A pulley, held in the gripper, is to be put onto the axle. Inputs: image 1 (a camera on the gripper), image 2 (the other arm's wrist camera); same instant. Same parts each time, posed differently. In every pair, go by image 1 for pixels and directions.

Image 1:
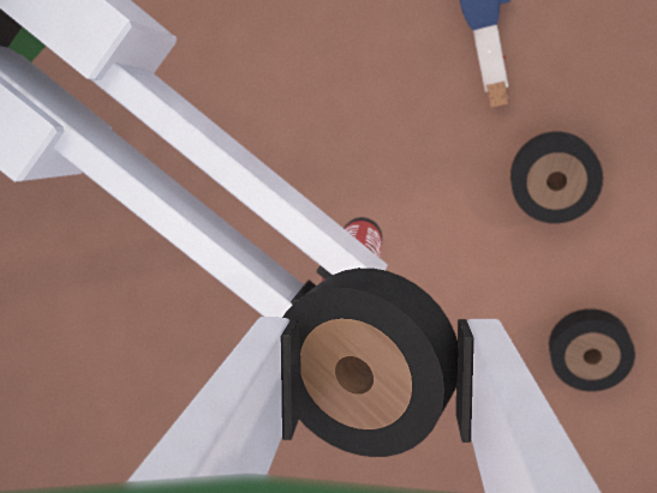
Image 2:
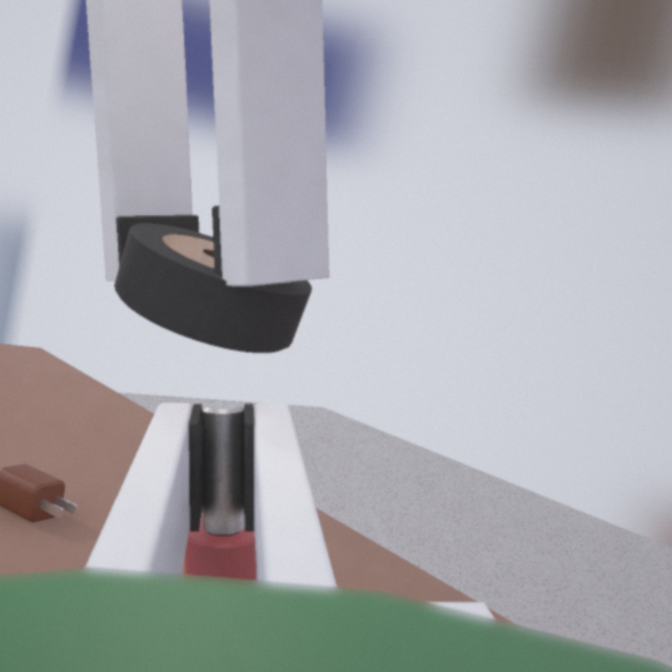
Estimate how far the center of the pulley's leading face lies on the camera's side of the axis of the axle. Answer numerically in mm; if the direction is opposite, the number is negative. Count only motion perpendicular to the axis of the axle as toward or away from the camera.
-0.8
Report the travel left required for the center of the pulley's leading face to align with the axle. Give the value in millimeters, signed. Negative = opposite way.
10.2
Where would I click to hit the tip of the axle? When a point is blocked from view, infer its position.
(341, 314)
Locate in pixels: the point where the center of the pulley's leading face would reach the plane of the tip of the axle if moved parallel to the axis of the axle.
(379, 323)

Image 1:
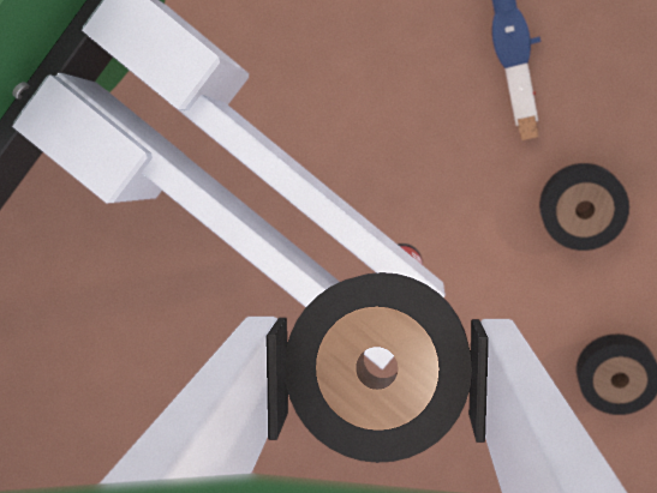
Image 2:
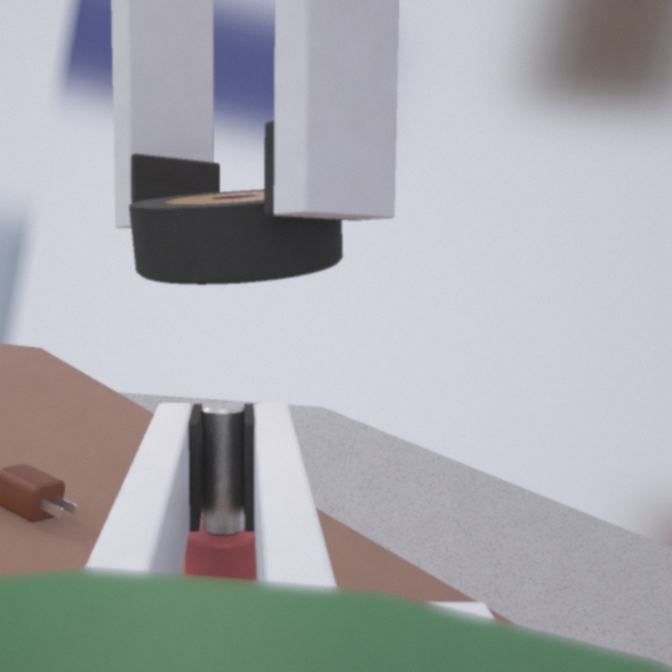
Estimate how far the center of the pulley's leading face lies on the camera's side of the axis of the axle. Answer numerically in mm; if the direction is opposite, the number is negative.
0.2
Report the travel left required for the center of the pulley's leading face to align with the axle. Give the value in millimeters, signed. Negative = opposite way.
-5.6
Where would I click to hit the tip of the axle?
(405, 327)
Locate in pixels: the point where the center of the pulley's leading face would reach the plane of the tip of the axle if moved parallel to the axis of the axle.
(385, 326)

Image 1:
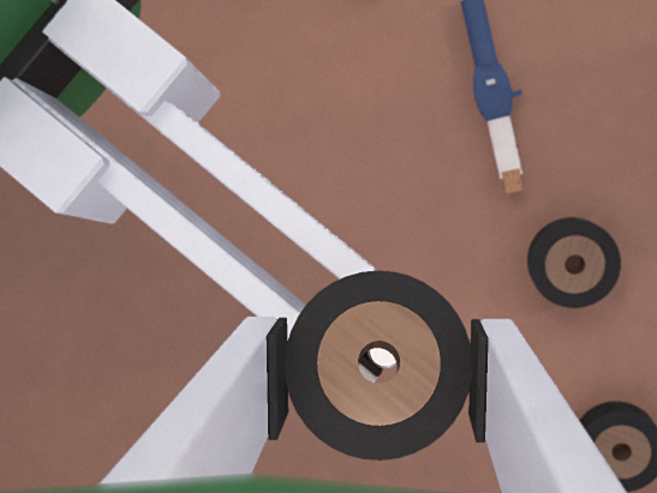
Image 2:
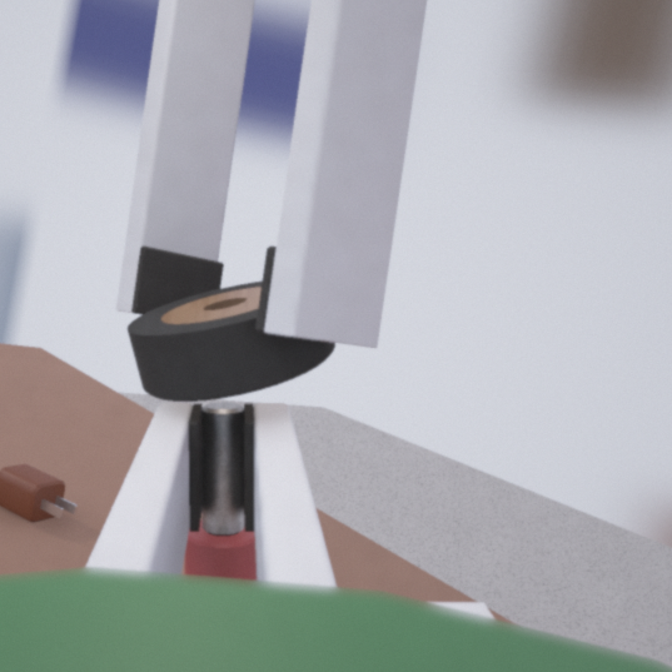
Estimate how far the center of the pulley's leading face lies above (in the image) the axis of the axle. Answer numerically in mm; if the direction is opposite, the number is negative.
-2.8
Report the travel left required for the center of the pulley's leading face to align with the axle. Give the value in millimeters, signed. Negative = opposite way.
-1.9
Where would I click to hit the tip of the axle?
(385, 350)
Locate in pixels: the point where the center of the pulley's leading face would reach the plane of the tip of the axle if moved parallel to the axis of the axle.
(377, 362)
